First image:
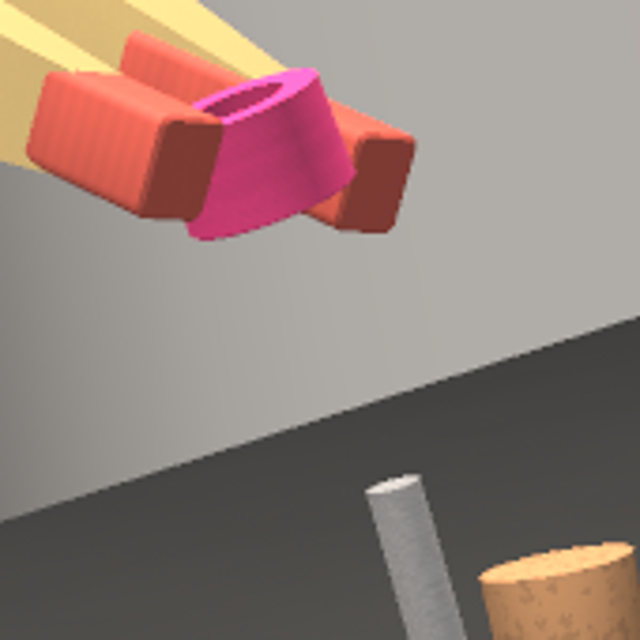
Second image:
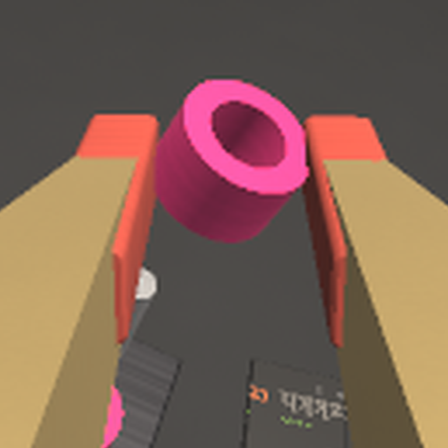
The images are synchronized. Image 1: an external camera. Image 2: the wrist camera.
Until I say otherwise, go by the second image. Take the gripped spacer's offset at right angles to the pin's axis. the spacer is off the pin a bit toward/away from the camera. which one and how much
toward, 3 mm
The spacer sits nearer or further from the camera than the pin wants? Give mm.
Nearer, 3 mm.
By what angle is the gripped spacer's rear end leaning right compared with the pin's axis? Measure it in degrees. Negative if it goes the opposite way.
6
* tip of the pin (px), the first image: (393,484)
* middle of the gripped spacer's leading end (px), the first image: (273,205)
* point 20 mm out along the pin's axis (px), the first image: (343,315)
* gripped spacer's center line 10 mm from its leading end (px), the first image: (241,123)
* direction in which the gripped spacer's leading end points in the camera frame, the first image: [0.34, 0.92, 0.18]
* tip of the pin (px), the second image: (139,283)
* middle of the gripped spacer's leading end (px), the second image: (210,185)
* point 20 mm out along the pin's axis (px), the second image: (172,216)
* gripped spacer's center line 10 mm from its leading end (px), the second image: (241,144)
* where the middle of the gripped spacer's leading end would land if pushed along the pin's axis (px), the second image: (148,304)
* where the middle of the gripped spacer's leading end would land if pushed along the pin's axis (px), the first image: (356,493)
